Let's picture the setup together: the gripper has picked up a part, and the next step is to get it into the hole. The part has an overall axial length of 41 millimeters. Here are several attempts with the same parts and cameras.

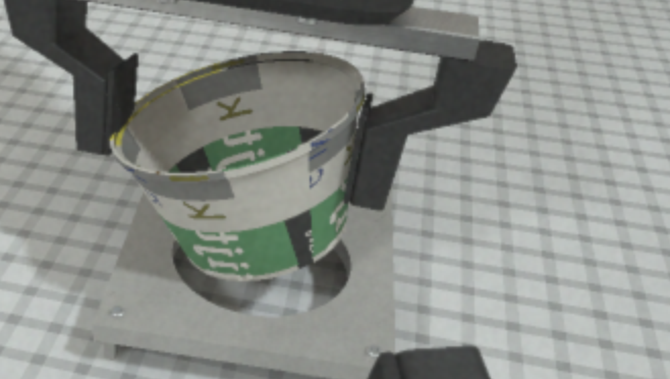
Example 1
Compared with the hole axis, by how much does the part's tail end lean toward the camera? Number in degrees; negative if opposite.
-3
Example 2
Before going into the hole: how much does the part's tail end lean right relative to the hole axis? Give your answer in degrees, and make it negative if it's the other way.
-17
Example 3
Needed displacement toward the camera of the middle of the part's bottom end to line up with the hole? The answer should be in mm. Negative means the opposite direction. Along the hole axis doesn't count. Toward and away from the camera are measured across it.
2
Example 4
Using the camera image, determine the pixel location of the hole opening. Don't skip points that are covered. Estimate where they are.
[261, 255]
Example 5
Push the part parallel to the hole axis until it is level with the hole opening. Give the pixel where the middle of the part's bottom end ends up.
[262, 250]

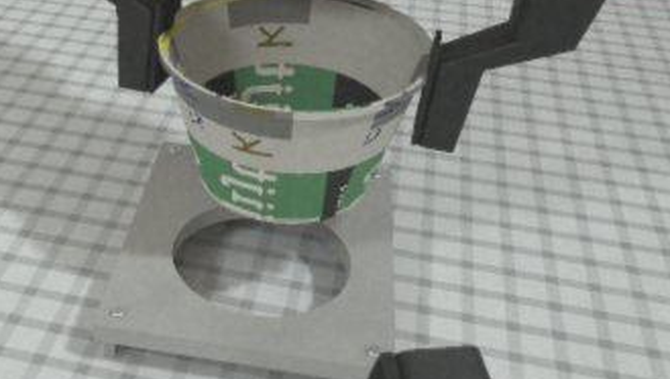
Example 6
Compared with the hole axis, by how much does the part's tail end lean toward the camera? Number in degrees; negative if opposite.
2
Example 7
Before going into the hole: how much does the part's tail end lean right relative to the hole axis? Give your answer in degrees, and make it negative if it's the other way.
-2
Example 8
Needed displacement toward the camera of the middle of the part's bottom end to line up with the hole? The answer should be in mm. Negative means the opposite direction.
7
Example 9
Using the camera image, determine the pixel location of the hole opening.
[261, 255]
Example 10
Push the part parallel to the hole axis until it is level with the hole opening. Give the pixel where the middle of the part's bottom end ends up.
[274, 242]

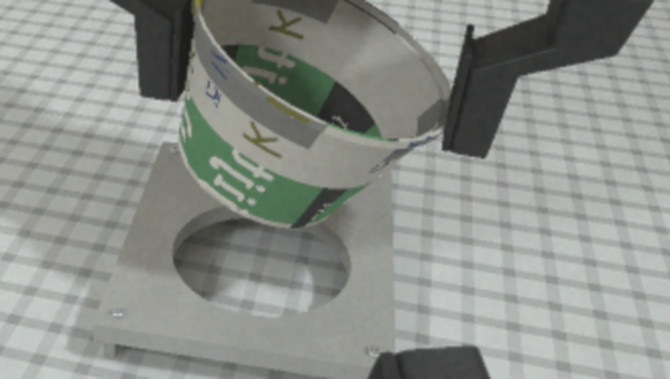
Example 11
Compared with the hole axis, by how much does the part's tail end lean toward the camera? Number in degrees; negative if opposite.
4
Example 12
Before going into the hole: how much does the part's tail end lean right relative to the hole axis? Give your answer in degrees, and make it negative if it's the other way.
20
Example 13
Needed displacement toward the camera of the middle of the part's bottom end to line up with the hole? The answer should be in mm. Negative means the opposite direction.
0
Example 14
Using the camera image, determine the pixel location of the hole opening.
[261, 255]
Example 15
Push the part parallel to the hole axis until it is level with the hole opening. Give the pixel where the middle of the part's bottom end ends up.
[249, 252]

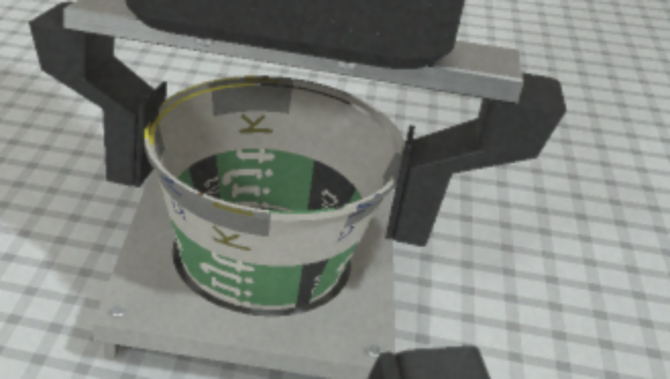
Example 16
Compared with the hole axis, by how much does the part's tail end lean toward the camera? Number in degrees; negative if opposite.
0
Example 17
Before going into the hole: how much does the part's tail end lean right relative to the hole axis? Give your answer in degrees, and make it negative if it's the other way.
0
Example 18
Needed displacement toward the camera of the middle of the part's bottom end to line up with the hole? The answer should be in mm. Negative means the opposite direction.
0
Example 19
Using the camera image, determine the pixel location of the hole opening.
[261, 255]
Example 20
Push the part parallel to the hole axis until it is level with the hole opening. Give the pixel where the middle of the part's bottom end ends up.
[261, 255]

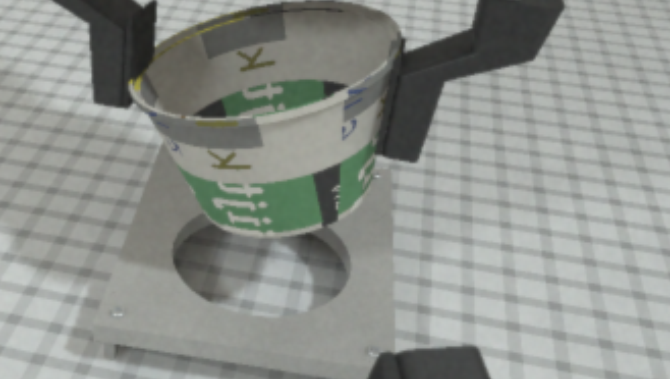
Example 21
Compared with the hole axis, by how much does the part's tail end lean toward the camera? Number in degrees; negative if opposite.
-2
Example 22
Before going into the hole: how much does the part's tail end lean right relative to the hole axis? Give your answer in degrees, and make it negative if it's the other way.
-15
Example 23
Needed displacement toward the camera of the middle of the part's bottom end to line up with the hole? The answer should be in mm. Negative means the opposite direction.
1
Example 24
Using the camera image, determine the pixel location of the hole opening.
[261, 255]
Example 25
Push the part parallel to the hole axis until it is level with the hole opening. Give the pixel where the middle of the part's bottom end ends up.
[276, 254]

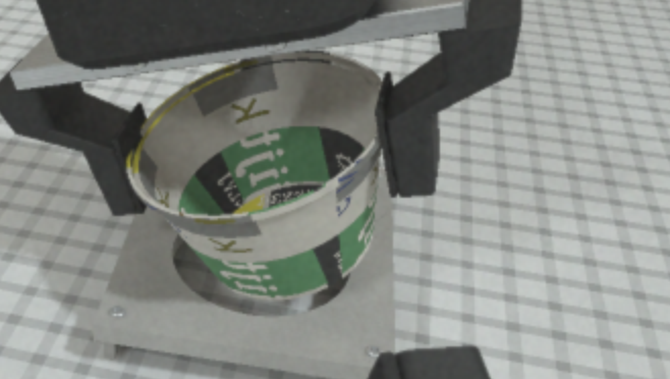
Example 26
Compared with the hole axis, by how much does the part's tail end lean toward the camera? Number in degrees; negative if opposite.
7
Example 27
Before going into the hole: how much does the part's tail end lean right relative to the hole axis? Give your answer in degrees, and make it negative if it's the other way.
-19
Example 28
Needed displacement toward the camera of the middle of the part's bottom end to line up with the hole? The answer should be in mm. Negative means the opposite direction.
-1
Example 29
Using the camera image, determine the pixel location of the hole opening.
[261, 255]
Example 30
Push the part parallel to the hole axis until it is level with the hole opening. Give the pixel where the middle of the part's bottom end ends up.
[286, 261]

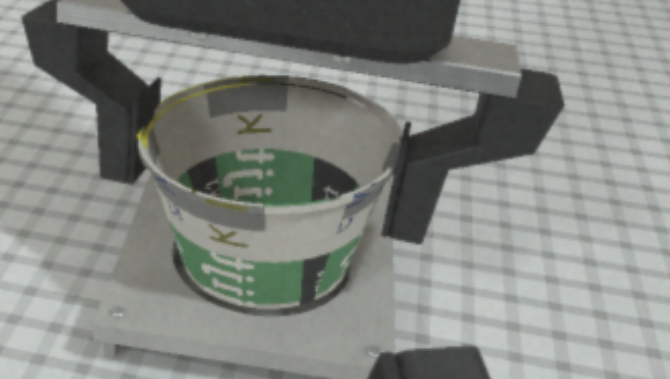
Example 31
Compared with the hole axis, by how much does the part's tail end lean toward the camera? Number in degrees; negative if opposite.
-1
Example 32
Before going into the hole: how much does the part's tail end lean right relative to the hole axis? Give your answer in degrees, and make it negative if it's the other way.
-4
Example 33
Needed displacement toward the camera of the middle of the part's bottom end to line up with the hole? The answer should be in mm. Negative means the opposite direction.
-3
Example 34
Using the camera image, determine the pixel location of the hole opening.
[261, 255]
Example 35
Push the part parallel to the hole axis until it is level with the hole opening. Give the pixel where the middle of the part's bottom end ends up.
[263, 261]

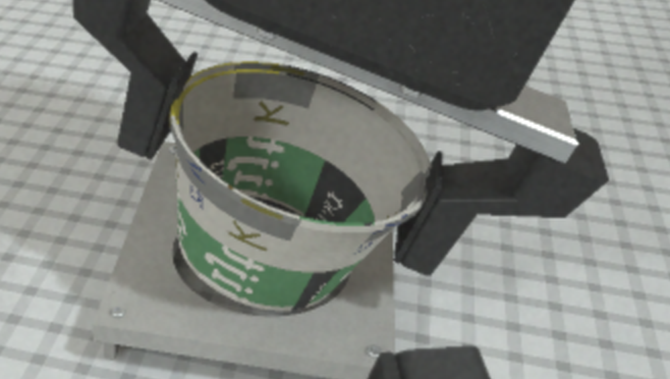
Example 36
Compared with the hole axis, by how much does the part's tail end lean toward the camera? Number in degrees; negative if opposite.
2
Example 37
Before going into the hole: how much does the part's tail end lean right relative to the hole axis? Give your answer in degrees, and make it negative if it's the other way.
11
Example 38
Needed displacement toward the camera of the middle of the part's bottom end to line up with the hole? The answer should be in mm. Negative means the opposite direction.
-5
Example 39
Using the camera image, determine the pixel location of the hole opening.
[261, 255]
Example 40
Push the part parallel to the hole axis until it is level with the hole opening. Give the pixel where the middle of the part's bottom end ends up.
[257, 264]
